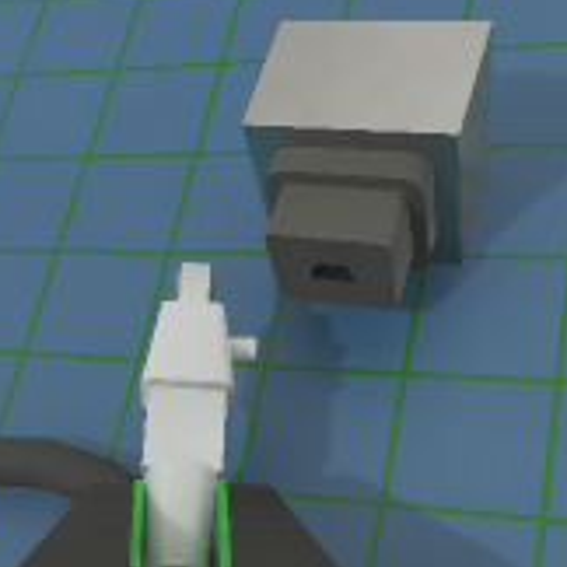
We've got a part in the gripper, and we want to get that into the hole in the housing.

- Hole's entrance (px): (331,273)
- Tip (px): (196,268)
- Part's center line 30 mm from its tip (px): (180,503)
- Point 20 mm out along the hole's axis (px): (283,420)
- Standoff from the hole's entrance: 4.5 mm
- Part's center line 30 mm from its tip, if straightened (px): (110,495)
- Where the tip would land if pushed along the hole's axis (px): (207,238)

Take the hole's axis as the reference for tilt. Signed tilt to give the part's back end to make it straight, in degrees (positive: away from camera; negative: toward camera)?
+4°

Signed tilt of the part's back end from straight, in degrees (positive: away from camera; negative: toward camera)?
-4°

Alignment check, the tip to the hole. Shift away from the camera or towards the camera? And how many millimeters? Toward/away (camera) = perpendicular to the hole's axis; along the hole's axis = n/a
Towards, 1.8 mm

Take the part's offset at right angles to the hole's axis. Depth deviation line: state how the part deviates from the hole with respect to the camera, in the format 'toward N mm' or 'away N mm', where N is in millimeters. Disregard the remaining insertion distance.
away 1.8 mm

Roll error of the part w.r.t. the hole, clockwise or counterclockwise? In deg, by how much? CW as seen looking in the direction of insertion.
Unclear from this view: somewhere between 47° clockwise and 13° clockwise. A closer look or another angle would help.

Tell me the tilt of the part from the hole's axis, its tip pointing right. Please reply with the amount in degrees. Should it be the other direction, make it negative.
-14

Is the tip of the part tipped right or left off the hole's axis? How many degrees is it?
Left, 14°
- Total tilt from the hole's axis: 15°
